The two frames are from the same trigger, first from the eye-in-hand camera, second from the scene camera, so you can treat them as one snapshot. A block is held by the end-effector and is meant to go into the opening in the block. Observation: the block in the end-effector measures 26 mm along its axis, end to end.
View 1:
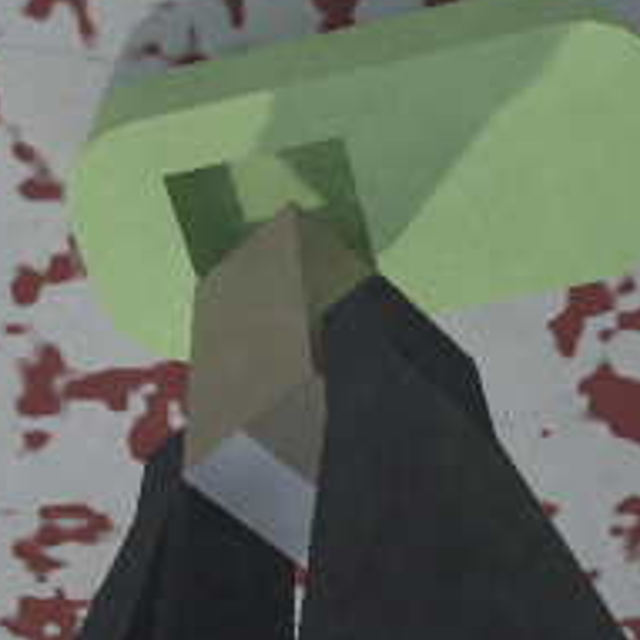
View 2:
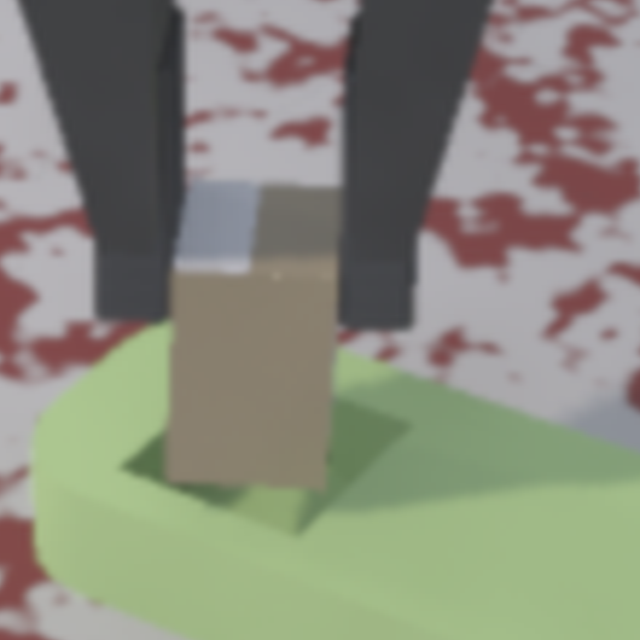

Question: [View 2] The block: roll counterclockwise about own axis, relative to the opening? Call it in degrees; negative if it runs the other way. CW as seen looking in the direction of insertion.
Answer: 30
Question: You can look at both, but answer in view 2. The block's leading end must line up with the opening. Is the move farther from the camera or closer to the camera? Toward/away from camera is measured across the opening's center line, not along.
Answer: farther
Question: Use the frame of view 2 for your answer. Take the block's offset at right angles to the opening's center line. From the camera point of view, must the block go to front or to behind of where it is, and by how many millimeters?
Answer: To behind, 4 mm
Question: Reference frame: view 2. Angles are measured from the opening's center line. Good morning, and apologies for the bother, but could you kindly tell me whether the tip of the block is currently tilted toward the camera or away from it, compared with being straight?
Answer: Away
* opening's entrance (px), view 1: (275, 234)
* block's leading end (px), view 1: (290, 282)
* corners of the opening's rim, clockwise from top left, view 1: (161, 176), (343, 135), (384, 289), (212, 325)
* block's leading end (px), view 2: (251, 435)
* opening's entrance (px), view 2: (267, 446)
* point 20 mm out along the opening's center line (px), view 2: (265, 284)
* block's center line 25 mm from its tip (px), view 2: (261, 234)
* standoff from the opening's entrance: 4 mm
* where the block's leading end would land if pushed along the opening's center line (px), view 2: (251, 469)
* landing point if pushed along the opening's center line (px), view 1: (290, 260)
